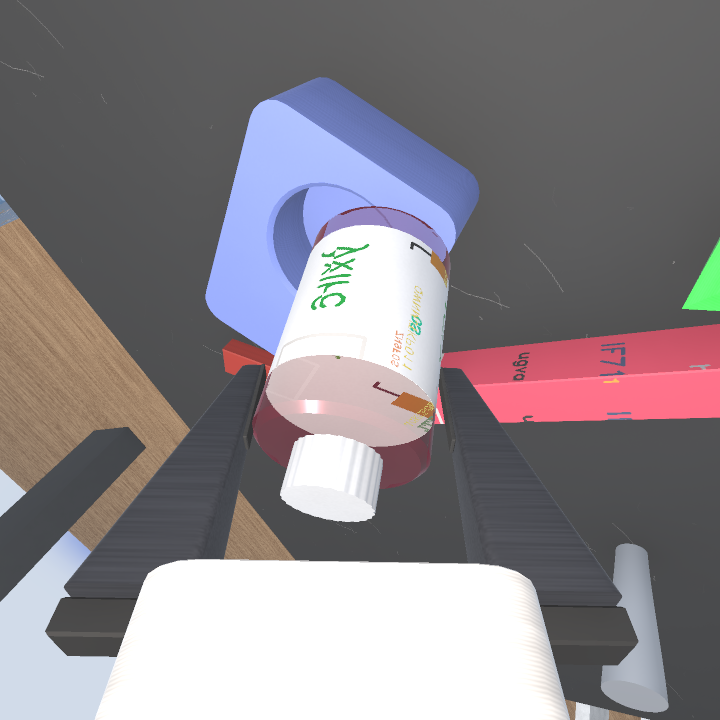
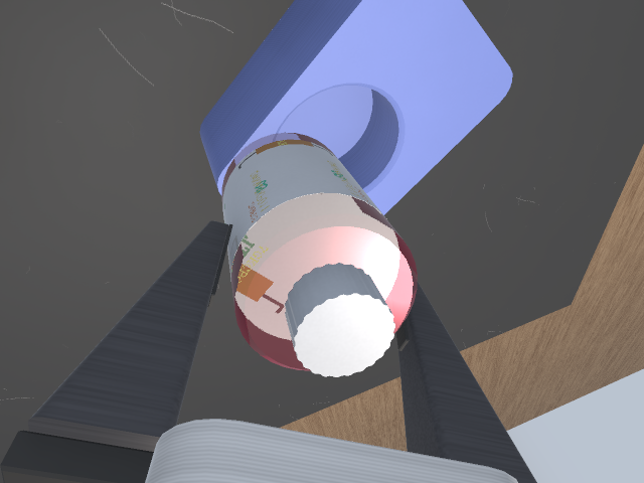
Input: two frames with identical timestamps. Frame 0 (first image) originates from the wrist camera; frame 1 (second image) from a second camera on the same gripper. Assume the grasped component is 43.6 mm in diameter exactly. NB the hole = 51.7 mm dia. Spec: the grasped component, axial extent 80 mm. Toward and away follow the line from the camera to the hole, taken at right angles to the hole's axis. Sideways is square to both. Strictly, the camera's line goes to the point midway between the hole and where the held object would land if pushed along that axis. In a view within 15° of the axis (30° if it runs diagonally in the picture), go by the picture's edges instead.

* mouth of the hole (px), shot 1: (332,258)
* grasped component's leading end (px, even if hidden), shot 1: (381,260)
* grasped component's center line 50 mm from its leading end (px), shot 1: (352,391)
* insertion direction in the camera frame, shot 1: [0.38, -0.60, 0.70]
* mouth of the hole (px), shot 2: (339,152)
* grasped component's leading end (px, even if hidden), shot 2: (284,192)
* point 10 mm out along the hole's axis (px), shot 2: (349,167)
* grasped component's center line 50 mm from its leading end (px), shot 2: (314,263)
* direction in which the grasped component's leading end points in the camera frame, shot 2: [-0.23, -0.46, 0.86]
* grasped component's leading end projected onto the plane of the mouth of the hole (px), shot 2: (274,171)
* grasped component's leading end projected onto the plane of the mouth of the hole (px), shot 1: (394,242)

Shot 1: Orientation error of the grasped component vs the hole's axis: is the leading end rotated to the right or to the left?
left

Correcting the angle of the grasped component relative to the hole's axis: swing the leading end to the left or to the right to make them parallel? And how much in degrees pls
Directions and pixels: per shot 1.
right, 17°

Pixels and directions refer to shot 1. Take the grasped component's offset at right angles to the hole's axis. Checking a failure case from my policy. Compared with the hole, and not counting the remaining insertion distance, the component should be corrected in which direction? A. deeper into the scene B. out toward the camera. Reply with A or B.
A

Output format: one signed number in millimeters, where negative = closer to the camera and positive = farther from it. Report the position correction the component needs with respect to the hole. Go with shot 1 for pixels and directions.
22.3

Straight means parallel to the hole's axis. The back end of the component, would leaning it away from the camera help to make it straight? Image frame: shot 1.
No

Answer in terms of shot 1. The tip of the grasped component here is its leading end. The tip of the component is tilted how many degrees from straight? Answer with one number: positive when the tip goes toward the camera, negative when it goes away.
+5°
